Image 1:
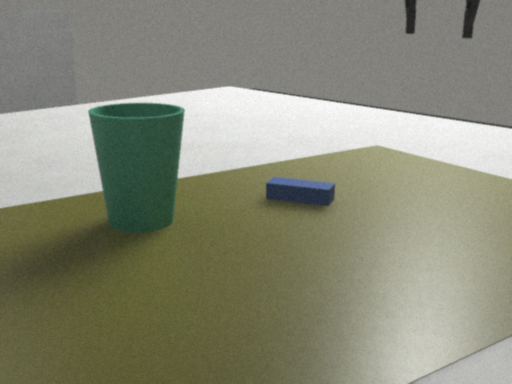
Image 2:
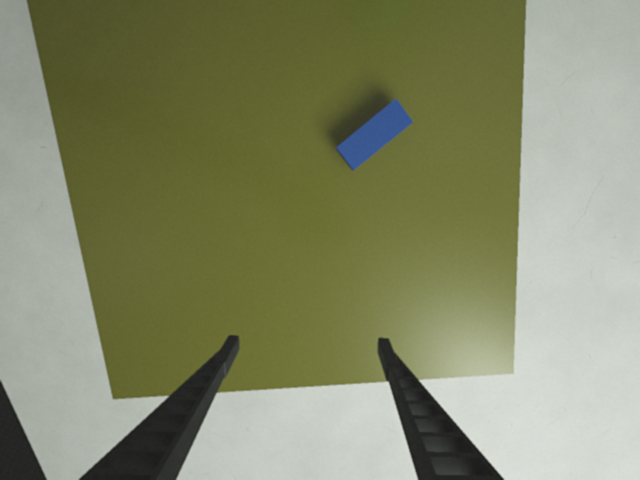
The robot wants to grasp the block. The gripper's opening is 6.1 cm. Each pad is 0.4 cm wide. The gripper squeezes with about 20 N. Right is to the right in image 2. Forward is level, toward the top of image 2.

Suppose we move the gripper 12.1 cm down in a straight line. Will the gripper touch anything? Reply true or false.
false
